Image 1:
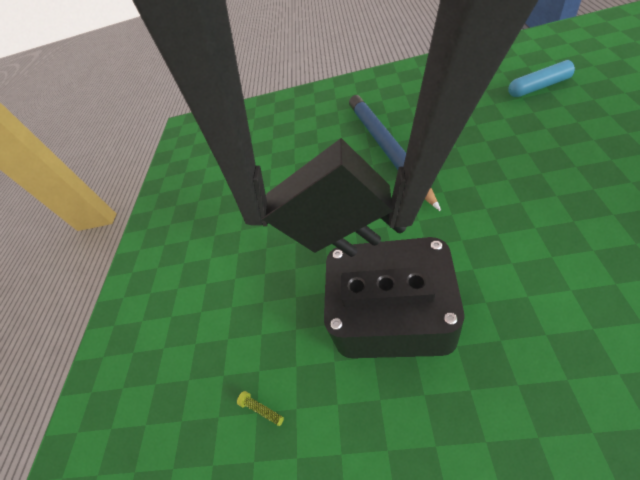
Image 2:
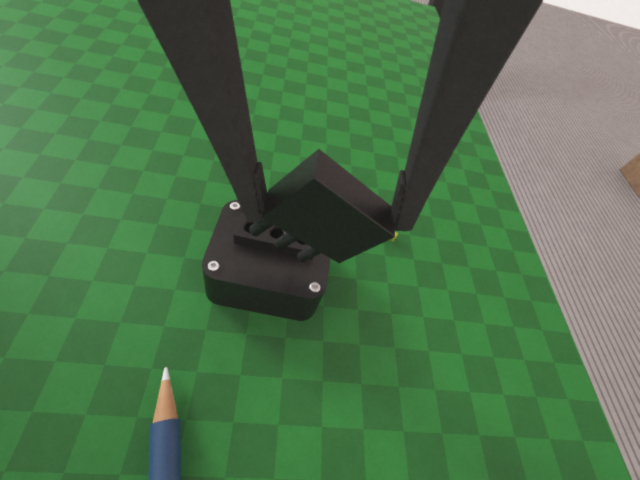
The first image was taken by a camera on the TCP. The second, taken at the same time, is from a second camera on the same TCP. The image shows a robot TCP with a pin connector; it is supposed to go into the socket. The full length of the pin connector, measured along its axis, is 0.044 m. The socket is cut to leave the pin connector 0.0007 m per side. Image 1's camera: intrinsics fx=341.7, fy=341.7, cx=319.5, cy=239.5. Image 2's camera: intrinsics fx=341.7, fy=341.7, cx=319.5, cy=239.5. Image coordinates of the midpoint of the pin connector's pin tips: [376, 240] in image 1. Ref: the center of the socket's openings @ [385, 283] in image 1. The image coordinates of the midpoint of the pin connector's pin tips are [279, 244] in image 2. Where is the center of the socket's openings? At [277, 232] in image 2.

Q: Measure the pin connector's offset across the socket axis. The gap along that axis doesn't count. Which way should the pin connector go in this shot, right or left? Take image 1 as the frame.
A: It should go right.
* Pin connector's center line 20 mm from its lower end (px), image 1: [344, 216]

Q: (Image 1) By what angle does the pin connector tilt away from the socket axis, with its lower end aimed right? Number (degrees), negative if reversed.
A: +30

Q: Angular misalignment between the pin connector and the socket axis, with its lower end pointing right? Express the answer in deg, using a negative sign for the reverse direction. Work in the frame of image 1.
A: +30
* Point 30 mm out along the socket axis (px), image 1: [379, 239]
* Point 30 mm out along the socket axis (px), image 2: [285, 186]
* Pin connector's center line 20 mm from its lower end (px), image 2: [311, 224]

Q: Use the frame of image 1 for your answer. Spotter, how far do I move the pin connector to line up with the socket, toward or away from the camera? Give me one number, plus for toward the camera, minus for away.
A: +13.9 mm

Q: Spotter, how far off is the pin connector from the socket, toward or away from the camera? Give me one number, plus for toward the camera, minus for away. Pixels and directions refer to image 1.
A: -13.9 mm

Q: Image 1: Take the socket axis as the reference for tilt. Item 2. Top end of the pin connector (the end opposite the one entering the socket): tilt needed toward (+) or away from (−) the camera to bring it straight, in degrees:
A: 2°

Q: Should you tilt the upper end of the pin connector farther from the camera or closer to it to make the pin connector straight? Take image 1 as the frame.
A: closer
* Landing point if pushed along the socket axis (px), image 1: [378, 255]

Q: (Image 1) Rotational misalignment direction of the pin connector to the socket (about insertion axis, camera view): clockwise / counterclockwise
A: counterclockwise

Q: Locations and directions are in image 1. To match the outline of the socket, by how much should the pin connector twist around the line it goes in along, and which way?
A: Clockwise, 2°.
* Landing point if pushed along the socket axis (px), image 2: [276, 258]

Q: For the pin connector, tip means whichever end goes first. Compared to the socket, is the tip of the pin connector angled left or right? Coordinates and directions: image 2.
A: Left.

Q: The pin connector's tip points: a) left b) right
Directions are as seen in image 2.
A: a
